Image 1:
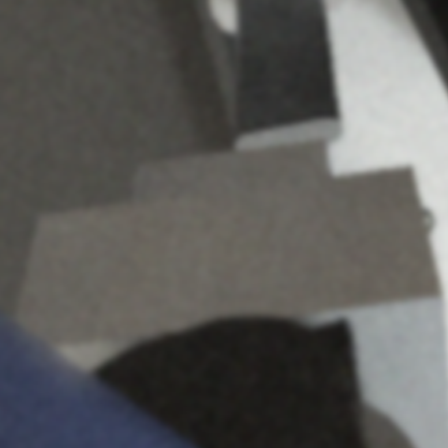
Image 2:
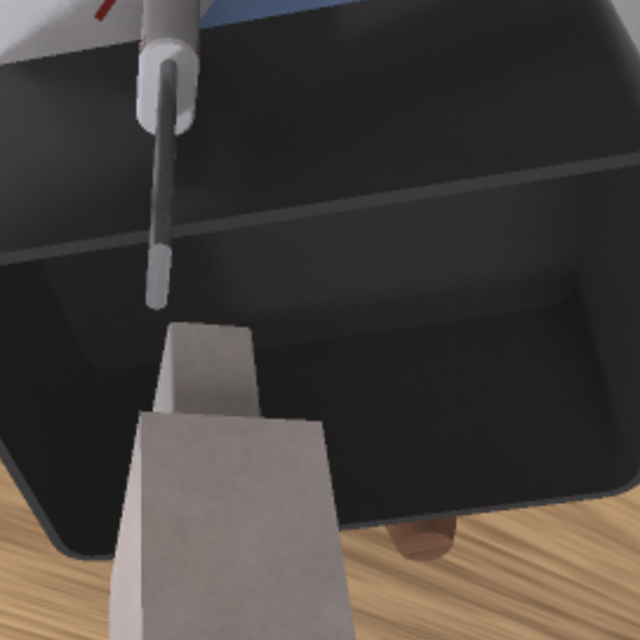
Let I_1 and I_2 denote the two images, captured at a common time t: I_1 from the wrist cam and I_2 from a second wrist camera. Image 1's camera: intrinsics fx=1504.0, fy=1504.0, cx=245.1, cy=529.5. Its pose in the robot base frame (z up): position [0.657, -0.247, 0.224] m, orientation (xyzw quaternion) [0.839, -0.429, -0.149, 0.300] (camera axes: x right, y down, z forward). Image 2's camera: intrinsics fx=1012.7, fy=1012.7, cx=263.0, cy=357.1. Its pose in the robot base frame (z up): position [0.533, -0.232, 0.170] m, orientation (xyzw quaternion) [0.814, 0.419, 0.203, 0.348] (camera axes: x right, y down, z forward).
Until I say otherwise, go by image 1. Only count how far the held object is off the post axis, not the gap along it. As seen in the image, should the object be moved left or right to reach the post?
Right
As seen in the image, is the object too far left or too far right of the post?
Too far left
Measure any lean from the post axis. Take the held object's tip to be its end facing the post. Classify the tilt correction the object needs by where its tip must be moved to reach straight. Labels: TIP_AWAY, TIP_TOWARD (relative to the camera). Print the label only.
TIP_TOWARD
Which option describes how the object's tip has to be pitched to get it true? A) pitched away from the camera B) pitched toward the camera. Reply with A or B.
B
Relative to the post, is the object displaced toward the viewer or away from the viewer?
Toward the viewer
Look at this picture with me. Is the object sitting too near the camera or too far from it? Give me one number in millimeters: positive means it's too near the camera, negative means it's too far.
+4 mm
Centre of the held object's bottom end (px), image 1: [238, 195]
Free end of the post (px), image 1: [289, 139]
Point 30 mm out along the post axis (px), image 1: [298, 277]
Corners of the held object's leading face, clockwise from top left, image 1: [136, 163], [327, 136], [337, 226], [154, 250]
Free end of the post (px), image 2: [158, 277]
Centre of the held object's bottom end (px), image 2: [198, 376]
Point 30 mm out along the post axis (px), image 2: [149, 458]
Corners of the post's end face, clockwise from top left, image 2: [149, 243], [172, 245], [166, 309], [145, 307]
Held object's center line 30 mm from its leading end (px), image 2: [212, 611]
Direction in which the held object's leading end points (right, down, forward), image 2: [-0.09, -0.75, 0.66]
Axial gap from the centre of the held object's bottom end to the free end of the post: 21 mm
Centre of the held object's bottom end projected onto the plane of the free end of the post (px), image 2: [199, 254]
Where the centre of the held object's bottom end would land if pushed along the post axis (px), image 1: [237, 104]
